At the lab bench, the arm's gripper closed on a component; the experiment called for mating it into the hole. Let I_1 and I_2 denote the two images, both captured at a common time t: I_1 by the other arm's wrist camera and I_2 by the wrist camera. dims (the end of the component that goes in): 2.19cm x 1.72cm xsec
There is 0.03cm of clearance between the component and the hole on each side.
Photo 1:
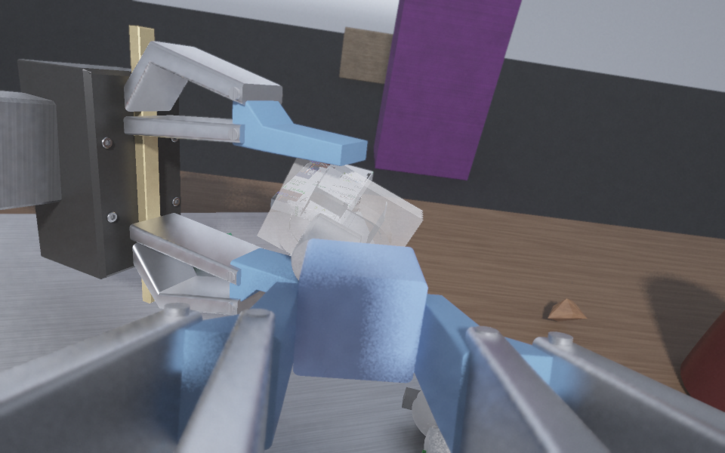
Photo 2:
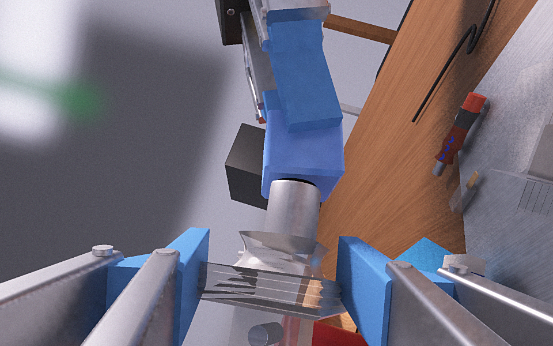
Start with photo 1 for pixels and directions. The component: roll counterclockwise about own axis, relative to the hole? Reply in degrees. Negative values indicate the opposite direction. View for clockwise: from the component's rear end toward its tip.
23
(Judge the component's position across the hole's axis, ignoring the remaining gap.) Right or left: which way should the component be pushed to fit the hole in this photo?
It should be pushed to the right.
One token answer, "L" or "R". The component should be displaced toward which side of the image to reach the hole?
R
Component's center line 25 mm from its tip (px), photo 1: (334, 236)
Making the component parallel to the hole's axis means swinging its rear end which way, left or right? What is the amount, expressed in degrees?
Left, 8 deg
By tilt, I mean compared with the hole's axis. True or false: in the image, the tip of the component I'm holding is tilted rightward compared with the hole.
False
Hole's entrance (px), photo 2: (290, 188)
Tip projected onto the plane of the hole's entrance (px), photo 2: (293, 176)
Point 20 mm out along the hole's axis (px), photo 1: (356, 253)
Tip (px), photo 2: (293, 188)
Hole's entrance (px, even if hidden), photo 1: (358, 275)
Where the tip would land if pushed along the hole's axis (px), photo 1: (320, 271)
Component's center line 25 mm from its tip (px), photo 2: (285, 252)
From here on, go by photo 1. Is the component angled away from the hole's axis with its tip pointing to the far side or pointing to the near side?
Far side
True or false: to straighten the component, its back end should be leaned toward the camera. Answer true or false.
false
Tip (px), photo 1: (321, 265)
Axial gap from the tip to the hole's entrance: 5 mm
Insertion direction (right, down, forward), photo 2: [0.04, -0.91, 0.42]
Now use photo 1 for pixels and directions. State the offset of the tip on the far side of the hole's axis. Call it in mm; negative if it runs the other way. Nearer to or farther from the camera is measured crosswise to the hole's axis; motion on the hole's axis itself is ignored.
-1
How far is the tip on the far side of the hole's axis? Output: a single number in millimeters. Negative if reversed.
-1
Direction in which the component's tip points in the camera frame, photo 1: [-0.11, 0.38, -0.92]
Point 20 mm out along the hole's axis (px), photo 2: (289, 233)
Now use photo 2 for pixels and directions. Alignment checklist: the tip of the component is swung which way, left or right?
right
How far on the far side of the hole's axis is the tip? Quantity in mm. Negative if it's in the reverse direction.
-12
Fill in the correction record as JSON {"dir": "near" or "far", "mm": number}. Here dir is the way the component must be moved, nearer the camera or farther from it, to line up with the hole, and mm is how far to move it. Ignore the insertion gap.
{"dir": "far", "mm": 12}
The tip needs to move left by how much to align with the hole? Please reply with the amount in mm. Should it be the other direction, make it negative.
1
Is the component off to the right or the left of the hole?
It's off to the right.
